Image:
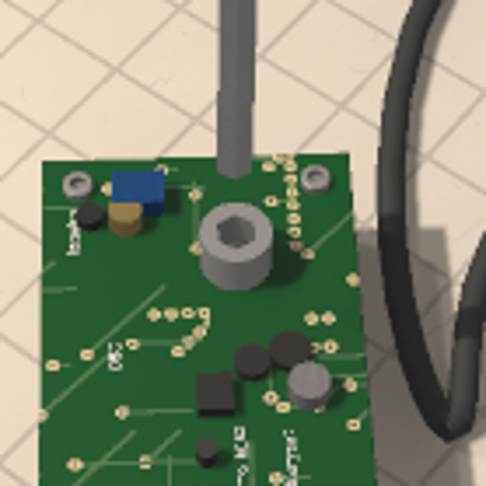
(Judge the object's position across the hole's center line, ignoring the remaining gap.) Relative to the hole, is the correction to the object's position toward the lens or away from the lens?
Away from the lens
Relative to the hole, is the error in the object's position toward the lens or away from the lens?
Toward the lens
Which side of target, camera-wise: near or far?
Near.
